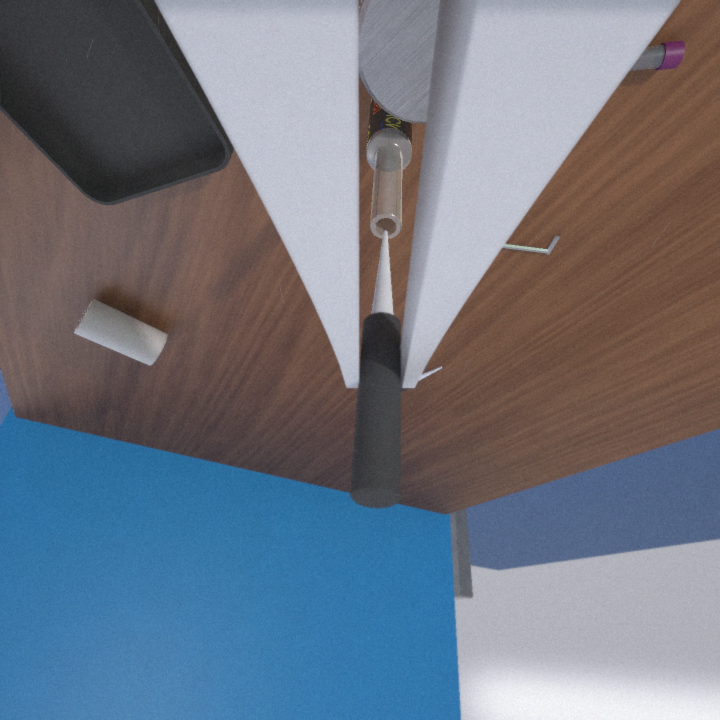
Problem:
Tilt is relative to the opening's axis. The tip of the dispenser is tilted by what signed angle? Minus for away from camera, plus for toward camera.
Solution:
-4°
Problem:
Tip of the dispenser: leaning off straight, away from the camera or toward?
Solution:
Away
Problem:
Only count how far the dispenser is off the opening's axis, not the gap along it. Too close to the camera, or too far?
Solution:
Too close.
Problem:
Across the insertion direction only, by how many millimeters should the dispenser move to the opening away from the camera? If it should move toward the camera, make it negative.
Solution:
+3 mm
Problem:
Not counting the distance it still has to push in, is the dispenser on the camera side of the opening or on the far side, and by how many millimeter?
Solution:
On the camera side, 3 mm.
